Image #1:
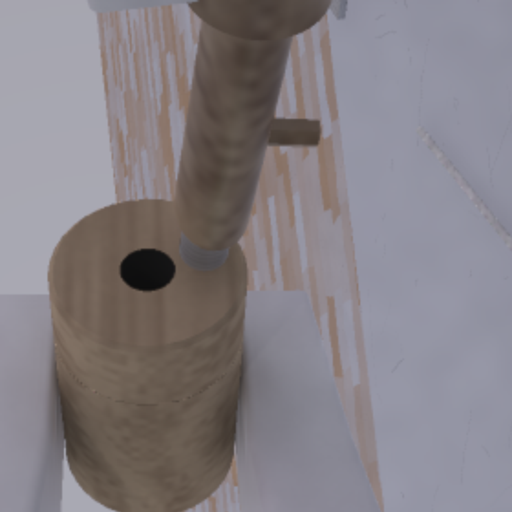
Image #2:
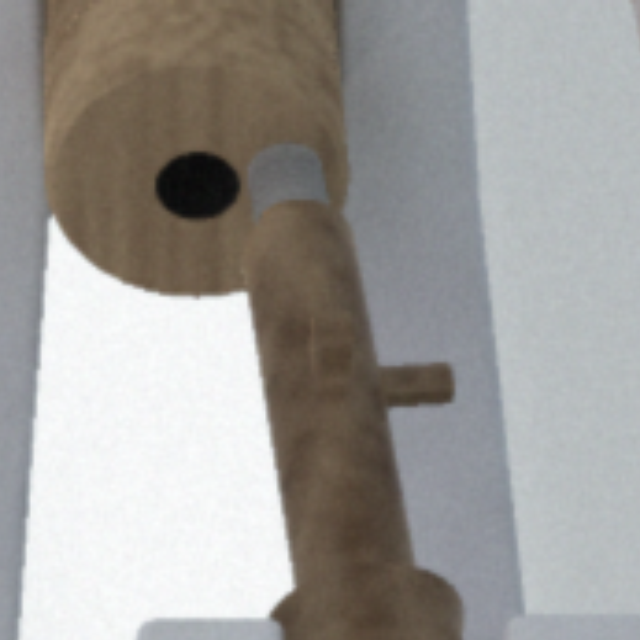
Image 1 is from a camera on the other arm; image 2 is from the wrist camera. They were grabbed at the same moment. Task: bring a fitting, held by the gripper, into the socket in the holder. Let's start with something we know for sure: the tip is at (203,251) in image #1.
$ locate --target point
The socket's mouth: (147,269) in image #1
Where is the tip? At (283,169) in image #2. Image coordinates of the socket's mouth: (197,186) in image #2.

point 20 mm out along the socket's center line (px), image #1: (144,62)
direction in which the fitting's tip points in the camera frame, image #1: [-0.06, 0.45, 0.89]
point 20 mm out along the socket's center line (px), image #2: (211,473)
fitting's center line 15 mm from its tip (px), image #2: (325,406)
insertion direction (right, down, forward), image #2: [-0.06, -0.79, 0.60]
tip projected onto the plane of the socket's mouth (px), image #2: (283,164)
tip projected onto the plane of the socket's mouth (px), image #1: (203,255)
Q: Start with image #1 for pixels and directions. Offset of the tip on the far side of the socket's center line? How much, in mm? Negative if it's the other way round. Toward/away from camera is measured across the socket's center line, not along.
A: 1
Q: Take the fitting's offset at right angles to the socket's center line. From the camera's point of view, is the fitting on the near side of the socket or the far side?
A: The far side.
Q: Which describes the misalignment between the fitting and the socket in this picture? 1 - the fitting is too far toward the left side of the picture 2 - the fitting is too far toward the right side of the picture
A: 2
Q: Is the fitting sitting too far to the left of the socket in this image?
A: No
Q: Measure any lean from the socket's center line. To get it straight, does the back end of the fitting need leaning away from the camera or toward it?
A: Away from the camera
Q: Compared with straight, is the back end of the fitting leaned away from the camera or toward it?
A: Toward the camera
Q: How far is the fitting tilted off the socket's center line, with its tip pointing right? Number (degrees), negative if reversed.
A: -4.9
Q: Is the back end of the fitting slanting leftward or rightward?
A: It slants rightward.
